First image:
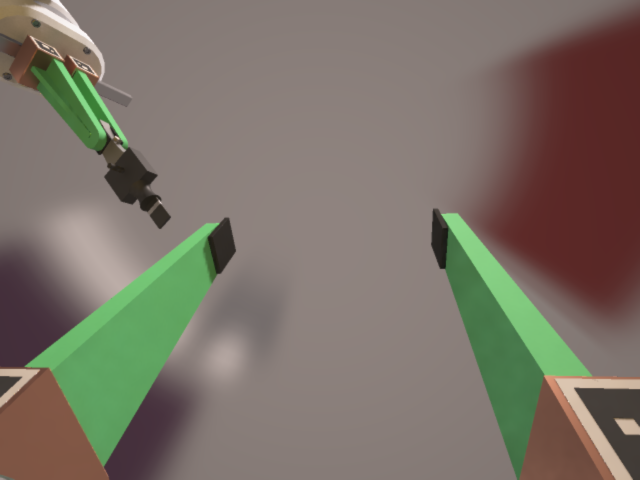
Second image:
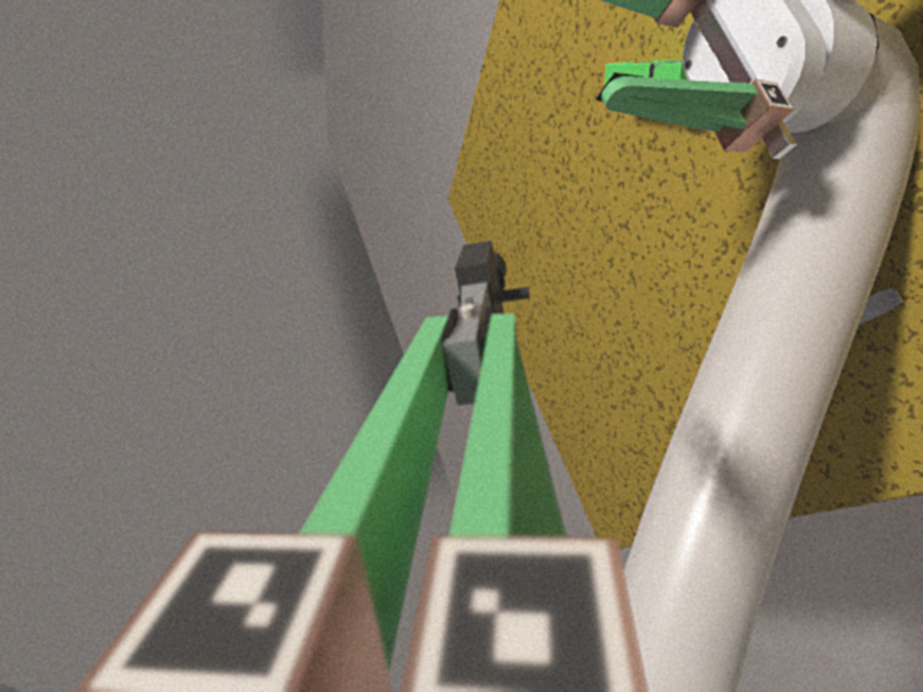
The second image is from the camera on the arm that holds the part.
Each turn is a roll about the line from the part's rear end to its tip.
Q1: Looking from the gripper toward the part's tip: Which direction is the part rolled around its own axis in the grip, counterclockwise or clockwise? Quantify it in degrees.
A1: counterclockwise, 6°

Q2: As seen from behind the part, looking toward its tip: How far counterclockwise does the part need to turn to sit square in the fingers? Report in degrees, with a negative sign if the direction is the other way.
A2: -6

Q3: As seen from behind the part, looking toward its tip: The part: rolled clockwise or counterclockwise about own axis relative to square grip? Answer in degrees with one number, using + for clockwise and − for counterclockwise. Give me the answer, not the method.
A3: -6
